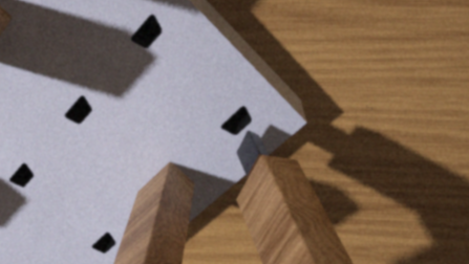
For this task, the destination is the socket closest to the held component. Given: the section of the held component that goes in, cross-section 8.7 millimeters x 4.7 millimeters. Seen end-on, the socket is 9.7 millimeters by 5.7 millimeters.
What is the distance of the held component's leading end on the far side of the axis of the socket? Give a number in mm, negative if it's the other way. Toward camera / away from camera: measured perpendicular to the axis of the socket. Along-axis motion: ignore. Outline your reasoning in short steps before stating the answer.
Tip at (248, 142), socket at (237, 122)
Gap along the axis ≈ 8.4 mm
Pushed straight in, it lands at (248, 131)
Its miss has a component of 10.2 px away from the camera
Scale that way ≈ 3.16 px/mm
Offset = 10.2 / 3.16 = 3.2 mm
=> 3.2
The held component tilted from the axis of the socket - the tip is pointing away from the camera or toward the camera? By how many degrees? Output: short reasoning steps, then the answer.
Tip at (248, 142)
30 mm back along its center line: (282, 215)
If it were straight, that would be at (249, 189)
The difference has a component of 32.0 px away from the camera
At about 3.51 px/mm, that's 32.0 / 3.51 = 9.1 mm
Its rear end leans asin(9.1 / 30) = 18° that way, so its tip points toward the camera
=> Toward, 18 deg
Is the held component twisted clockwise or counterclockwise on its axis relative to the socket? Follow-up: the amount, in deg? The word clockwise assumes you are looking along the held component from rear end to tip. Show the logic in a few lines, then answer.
Across its tip, its midline runs from (241, 141) to (255, 143)
Matched to the socket, that would run from (243, 138) to (253, 146)
So it's rolled about 25° counterclockwise
=> Counterclockwise, 25 deg
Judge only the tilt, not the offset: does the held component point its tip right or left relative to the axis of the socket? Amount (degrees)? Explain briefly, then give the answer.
Tip at (248, 142)
30 mm back along its center line: (282, 215)
If it were straight, that would be at (249, 189)
The difference has a component of 33.7 px right
At about 4.06 px/mm, that's 33.7 / 4.06 = 8.3 mm
Its rear end leans asin(8.3 / 30) = 16° that way, so its tip points left
=> Left, 16 deg
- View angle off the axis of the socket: 20 deg
